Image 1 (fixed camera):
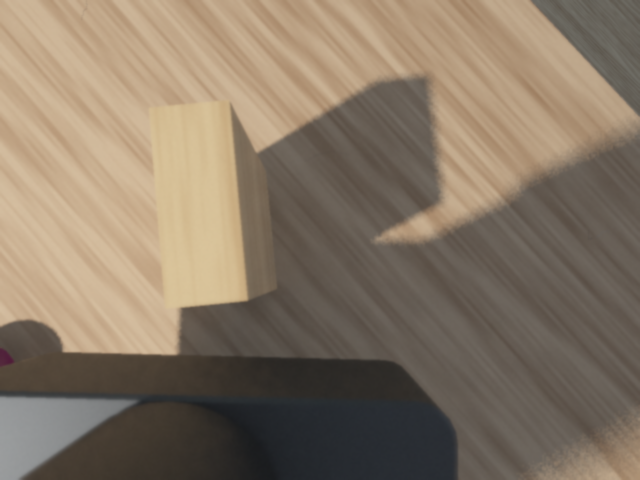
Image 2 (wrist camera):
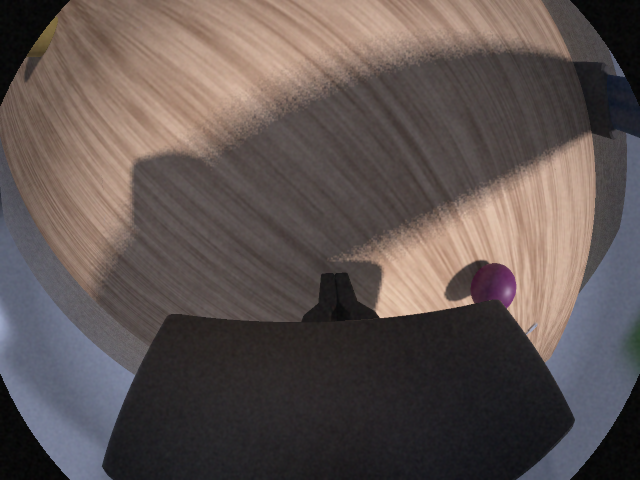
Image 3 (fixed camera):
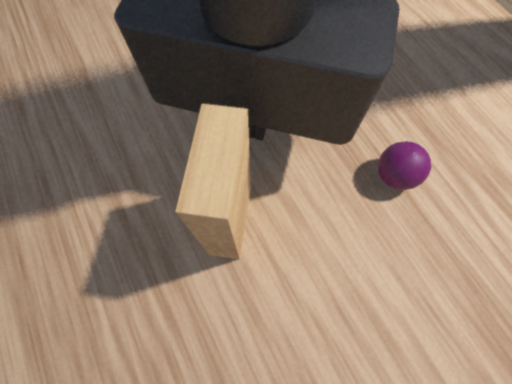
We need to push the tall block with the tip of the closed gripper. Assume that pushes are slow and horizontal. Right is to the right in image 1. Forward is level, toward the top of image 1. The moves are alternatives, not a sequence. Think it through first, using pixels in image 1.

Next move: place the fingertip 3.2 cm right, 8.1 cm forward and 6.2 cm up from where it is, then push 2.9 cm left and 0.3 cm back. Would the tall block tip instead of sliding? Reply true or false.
Center of mass: (229, 221)
Path: (307, 208) to (223, 217)
The push is 7.0 cm up, and the edge of the base is 1.1 cm past the center of mass.
Tipping takes table friction over about 0.2, and most tables have more.
Answer: true

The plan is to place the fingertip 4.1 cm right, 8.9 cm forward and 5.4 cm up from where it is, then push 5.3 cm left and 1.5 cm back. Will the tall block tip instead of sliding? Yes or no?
Center of mass: (229, 221)
Path: (332, 190) to (184, 231)
The push is 6.3 cm up, and the edge of the base is 1.2 cm past the center of mass.
Tipping takes table friction over about 0.2, and most tables have more.
Answer: Yes
